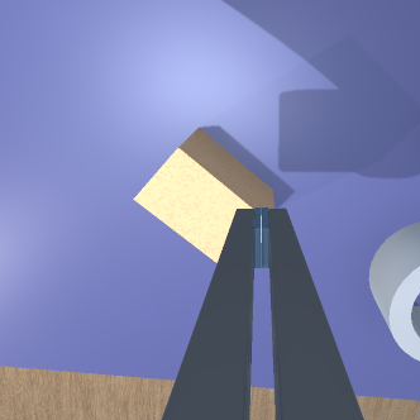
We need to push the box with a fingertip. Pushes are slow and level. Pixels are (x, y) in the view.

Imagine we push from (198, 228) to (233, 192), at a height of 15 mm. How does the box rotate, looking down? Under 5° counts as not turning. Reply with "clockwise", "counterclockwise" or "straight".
counterclockwise
